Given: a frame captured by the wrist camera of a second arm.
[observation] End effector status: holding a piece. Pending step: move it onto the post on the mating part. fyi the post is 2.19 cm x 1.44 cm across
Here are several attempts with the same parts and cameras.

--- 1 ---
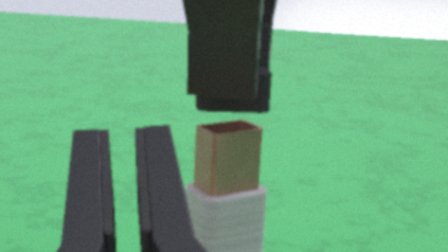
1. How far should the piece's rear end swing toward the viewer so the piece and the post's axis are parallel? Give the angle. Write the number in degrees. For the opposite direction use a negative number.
+2

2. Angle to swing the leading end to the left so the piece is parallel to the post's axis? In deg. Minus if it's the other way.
0

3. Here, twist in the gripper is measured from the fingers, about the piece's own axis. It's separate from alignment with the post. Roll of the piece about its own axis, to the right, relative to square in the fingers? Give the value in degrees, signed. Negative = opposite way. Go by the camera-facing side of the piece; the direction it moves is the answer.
+15

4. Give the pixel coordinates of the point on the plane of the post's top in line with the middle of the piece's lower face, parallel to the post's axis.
(230, 126)

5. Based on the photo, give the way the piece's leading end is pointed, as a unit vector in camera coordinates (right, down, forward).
[-0.02, 0.97, 0.26]

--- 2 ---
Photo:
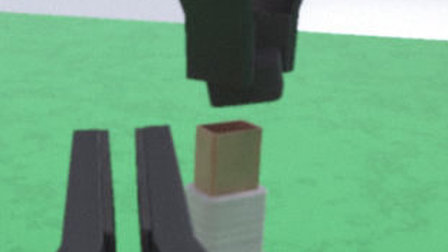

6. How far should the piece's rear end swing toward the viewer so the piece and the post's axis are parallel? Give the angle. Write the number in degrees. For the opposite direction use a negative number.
-11

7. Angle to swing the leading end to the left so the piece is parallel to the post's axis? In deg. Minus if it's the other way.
+12

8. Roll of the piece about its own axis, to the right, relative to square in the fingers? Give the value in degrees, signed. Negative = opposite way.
+24

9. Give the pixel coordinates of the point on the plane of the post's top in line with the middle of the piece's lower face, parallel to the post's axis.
(245, 125)

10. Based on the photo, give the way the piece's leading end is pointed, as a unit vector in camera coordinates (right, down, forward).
[0.22, 0.88, 0.43]
